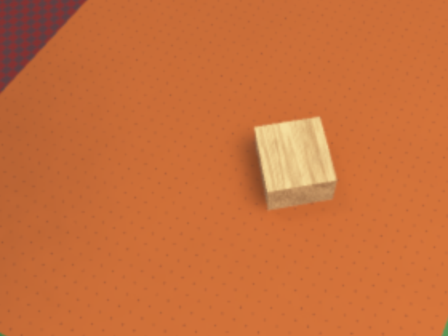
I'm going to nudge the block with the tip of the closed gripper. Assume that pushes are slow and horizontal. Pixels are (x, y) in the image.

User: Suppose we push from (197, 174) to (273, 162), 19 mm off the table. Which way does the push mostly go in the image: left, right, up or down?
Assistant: right

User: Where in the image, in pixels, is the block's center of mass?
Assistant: (293, 163)

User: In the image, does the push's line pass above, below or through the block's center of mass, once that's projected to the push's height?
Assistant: Through it

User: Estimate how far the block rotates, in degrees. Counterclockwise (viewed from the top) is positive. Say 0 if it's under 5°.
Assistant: 0
